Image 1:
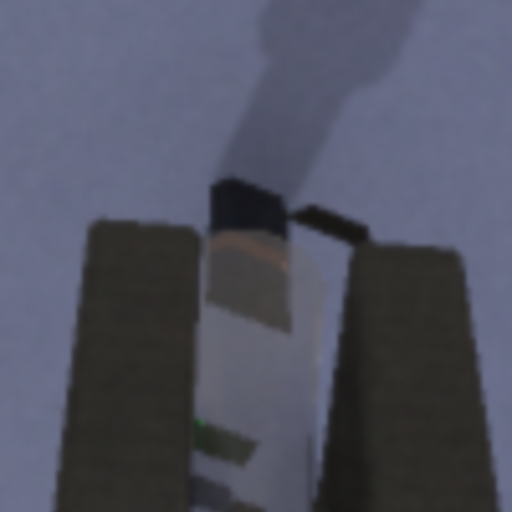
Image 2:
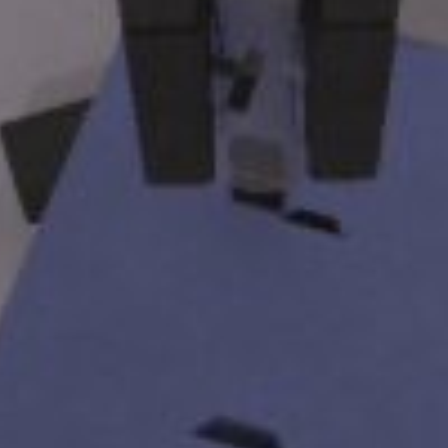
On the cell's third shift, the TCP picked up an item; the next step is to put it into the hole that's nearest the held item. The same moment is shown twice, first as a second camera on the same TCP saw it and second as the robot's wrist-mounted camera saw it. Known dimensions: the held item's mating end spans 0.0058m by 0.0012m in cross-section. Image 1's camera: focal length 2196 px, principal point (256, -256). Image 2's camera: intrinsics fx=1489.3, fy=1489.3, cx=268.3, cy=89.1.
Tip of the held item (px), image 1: (253, 192)
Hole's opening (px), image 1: (334, 225)
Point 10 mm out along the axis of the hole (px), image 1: (339, 315)
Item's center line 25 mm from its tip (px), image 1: (251, 439)
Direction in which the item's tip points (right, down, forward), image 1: [0.00, -0.37, 0.93]
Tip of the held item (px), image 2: (259, 203)
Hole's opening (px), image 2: (314, 220)
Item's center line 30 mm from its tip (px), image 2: (257, 54)
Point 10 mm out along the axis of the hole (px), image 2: (317, 177)
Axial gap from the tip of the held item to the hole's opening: 0.2 mm
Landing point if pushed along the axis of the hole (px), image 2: (259, 203)
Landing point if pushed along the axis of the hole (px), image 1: (253, 191)

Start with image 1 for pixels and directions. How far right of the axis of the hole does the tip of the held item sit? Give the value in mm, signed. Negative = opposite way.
-5.4

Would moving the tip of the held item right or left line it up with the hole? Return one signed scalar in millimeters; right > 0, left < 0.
5.4

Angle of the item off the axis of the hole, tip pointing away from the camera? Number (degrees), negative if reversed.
0

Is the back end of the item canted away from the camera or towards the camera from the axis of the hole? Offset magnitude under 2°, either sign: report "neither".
neither

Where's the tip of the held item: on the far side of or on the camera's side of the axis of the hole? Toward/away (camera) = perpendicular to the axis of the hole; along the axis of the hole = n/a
Camera's side

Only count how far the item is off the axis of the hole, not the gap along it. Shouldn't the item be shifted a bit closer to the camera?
No

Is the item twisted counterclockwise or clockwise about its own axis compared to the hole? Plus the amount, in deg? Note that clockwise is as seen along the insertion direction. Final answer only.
0°

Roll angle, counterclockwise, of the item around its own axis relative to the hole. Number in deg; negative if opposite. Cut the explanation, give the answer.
0

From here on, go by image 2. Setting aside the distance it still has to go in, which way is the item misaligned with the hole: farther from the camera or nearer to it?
Farther

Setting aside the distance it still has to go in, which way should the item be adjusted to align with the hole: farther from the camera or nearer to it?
Nearer
